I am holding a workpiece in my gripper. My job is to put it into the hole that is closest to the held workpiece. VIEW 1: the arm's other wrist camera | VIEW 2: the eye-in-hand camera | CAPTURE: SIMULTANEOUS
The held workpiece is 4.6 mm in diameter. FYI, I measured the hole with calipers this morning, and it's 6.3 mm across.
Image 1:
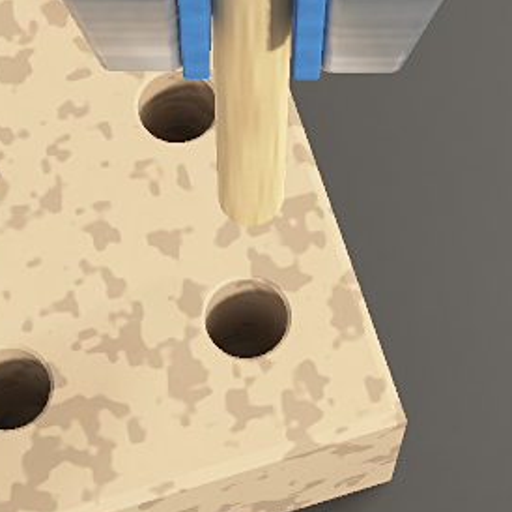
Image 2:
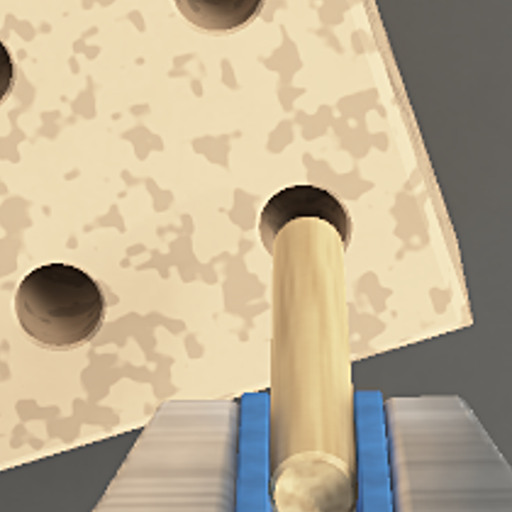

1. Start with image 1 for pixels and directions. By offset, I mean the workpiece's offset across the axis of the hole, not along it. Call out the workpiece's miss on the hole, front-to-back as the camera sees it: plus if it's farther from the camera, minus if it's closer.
+3.8 mm
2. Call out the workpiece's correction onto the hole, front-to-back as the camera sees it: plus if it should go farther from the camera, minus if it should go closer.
-3.8 mm
